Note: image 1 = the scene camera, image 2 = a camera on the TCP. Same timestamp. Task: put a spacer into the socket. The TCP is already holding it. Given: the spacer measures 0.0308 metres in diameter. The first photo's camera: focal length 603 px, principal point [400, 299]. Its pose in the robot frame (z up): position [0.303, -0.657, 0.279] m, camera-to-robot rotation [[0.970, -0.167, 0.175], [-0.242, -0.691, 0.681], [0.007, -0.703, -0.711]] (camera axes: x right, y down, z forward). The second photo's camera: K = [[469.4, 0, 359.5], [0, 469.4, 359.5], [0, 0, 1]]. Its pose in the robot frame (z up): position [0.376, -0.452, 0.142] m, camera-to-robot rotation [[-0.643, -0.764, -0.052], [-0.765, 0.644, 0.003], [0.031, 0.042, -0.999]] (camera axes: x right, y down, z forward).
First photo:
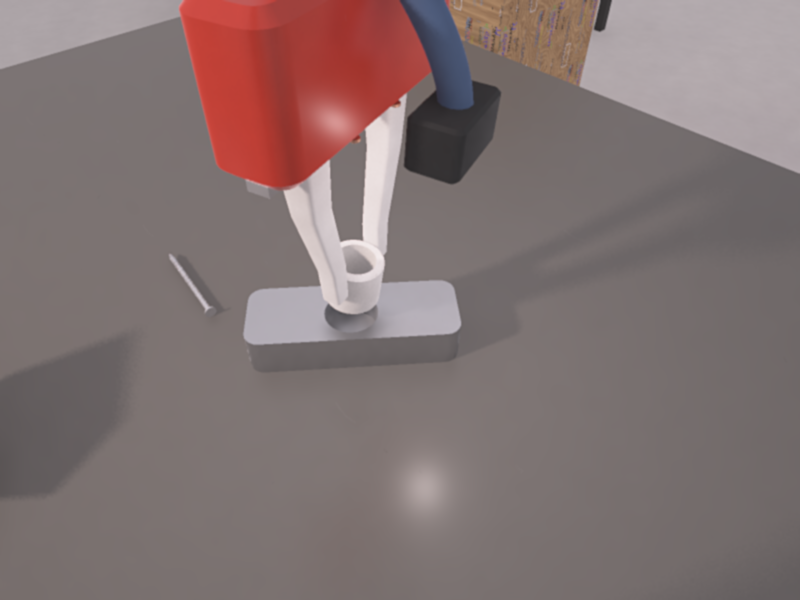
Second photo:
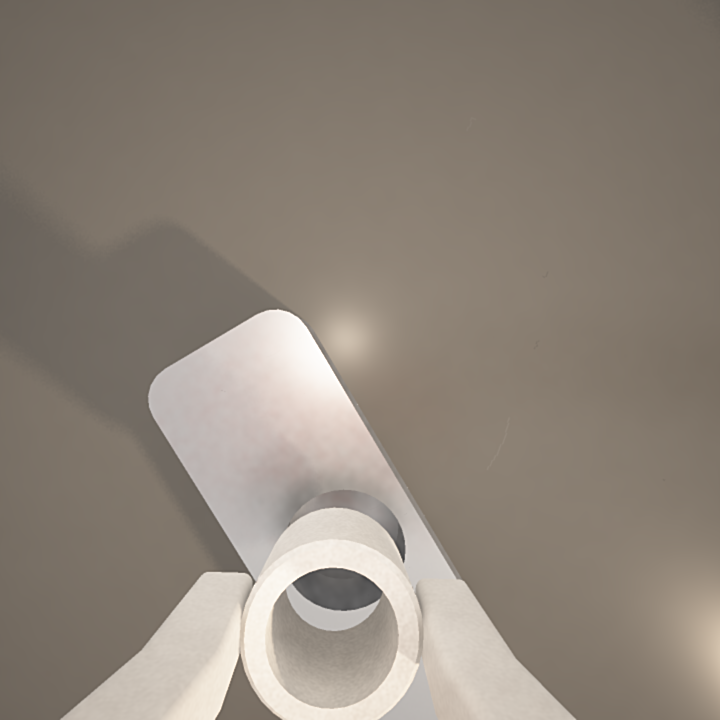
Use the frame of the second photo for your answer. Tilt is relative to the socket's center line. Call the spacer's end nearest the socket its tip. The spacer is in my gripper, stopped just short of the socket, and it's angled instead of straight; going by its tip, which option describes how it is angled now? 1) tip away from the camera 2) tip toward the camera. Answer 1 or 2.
1
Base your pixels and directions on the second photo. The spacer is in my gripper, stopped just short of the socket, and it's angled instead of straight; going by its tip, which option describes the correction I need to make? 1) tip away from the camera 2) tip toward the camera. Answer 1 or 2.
2
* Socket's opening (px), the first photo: [351, 312]
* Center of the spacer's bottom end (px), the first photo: [352, 292]
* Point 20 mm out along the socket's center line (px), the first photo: [349, 287]
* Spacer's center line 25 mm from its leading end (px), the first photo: [355, 262]
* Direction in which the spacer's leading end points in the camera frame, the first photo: [-0.14, 0.64, 0.75]
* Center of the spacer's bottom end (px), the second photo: [335, 578]
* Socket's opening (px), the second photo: [344, 550]
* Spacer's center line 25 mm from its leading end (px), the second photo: [332, 630]
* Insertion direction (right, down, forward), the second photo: [-0.03, -0.04, 1.00]
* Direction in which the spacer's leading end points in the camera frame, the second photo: [-0.04, 0.11, 0.99]
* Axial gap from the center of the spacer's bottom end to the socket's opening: 14 mm
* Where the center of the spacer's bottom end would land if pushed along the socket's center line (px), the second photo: [336, 550]
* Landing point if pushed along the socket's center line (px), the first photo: [353, 310]
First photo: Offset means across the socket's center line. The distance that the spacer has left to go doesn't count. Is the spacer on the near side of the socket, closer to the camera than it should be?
No
